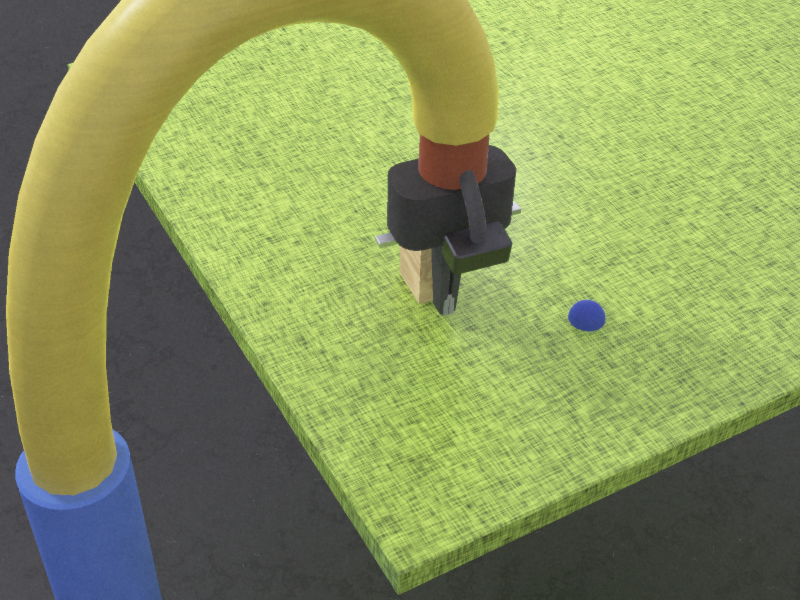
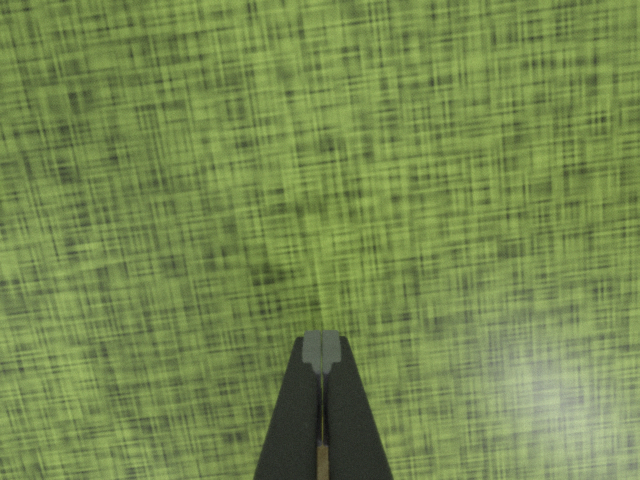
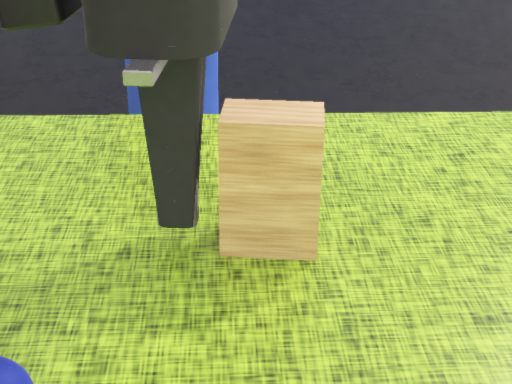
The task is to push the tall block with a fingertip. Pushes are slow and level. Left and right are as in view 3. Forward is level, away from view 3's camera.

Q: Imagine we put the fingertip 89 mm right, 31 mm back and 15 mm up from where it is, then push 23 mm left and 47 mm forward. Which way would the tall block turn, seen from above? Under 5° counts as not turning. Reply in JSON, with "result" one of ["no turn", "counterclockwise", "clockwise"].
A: {"result": "counterclockwise"}
